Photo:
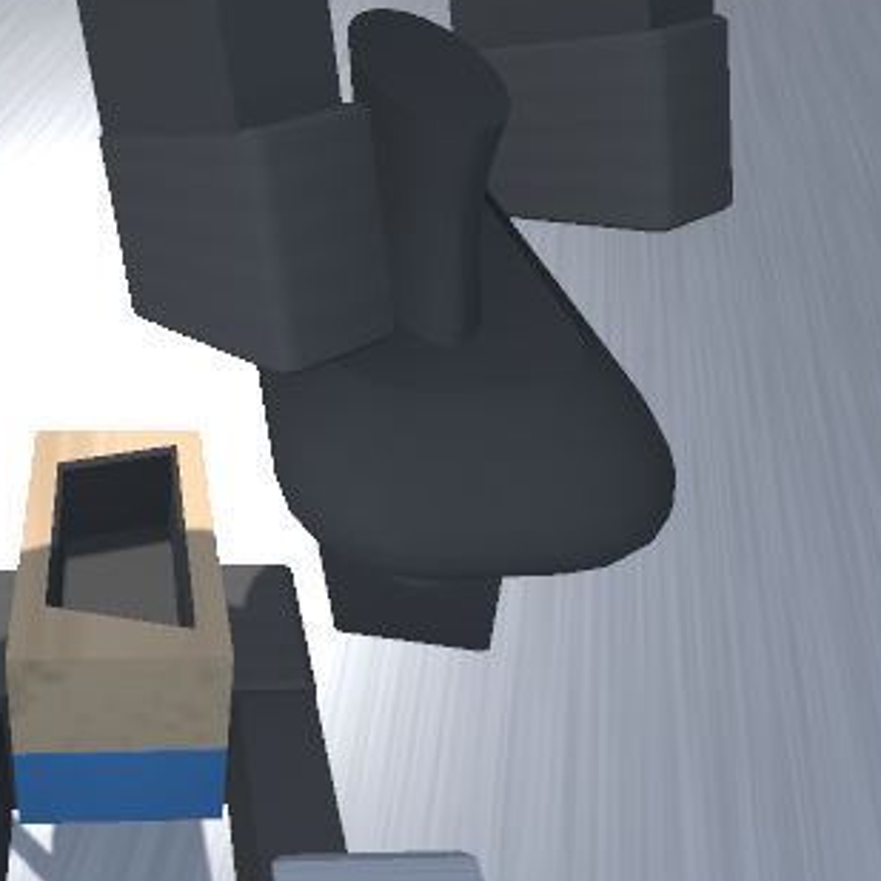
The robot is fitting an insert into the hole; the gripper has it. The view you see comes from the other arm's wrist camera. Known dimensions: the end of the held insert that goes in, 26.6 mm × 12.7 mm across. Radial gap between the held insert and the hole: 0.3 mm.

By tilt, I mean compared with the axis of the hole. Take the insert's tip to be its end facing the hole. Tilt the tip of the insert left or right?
Left

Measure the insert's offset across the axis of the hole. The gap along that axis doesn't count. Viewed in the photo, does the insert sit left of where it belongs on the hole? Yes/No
No

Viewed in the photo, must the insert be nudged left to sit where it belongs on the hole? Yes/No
Yes

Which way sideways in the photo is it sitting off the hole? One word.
right

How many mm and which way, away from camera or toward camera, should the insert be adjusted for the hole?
4.5 mm away from the camera.

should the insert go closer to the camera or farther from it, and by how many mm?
farther from the camera, 4.5 mm

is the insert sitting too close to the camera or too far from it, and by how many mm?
too close to the camera, 4.5 mm

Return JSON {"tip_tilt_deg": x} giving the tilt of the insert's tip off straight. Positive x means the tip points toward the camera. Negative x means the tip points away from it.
{"tip_tilt_deg": -5.3}

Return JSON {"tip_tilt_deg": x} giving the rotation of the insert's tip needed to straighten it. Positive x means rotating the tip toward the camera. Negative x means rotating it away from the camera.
{"tip_tilt_deg": 5.3}

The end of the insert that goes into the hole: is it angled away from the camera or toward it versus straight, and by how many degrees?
Away from the camera, 5.3°

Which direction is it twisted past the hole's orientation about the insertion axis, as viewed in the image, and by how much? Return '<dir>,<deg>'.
clockwise,2.5

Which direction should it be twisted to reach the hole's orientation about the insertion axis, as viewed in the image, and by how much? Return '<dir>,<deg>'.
counterclockwise,2.5
